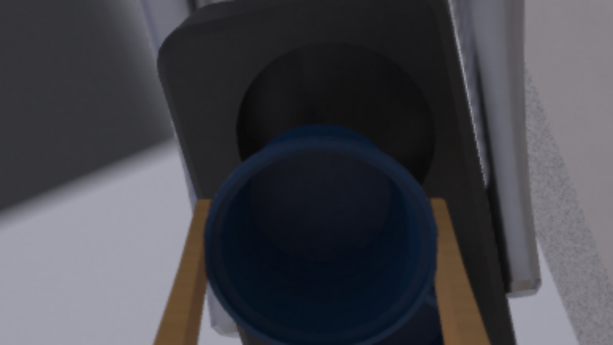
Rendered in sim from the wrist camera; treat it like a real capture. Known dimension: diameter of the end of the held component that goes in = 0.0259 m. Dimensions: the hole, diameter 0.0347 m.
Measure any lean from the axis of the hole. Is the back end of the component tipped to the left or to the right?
right
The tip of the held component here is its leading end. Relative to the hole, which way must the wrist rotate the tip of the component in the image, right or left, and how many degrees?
Right, 6 degrees
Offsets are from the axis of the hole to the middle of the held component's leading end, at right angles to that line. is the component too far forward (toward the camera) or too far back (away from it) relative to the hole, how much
too far back, 8 mm
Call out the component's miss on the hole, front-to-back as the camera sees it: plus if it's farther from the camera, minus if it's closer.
+8 mm
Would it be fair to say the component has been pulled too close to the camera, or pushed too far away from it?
pushed
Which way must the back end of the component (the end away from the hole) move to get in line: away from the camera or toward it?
Away from the camera
